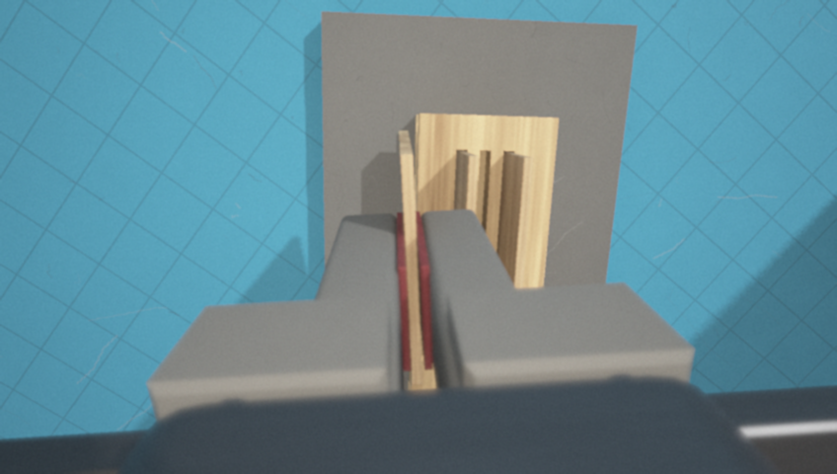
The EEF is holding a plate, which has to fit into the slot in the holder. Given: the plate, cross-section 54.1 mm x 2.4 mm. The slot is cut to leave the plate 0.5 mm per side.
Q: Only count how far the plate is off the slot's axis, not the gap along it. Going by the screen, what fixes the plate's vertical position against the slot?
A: Bring it lower

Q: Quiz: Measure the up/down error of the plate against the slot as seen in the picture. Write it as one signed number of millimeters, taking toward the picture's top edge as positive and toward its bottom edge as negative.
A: +6.6 mm

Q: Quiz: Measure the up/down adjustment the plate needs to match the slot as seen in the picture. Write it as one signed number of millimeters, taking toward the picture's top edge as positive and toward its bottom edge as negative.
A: -6.6 mm

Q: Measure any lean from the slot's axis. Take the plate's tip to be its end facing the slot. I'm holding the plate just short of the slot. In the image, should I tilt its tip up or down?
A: Down

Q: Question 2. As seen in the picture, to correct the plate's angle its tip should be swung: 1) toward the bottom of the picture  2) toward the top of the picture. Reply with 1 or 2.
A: 1

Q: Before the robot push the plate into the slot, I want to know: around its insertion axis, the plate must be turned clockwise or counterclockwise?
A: Clockwise

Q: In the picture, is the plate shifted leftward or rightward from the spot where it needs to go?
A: It's shifted leftward.
